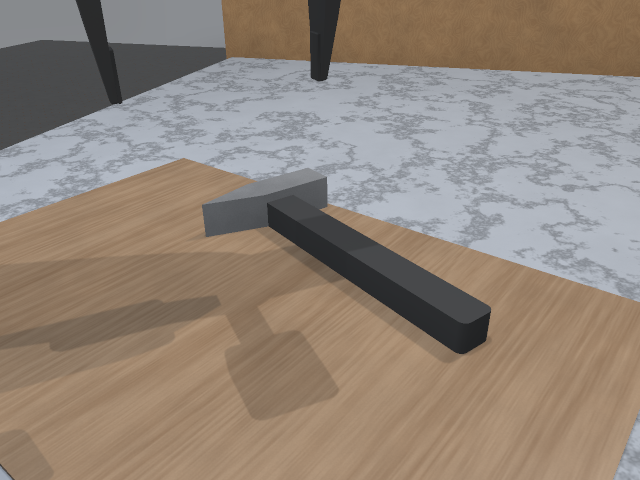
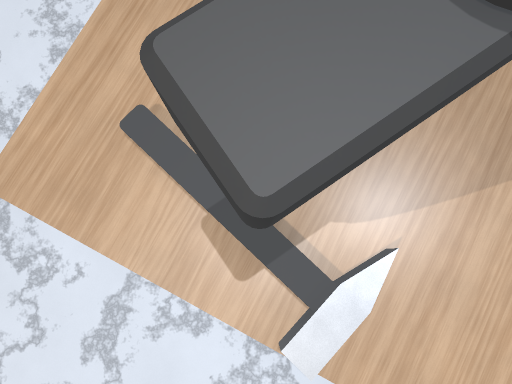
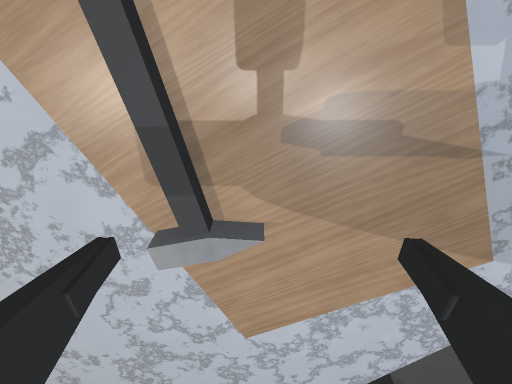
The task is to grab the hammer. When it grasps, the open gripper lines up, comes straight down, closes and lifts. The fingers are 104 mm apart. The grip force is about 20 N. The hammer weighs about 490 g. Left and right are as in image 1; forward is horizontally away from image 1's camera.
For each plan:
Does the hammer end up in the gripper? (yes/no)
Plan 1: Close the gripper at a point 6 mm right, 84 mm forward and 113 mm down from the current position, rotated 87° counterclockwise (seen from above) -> yes
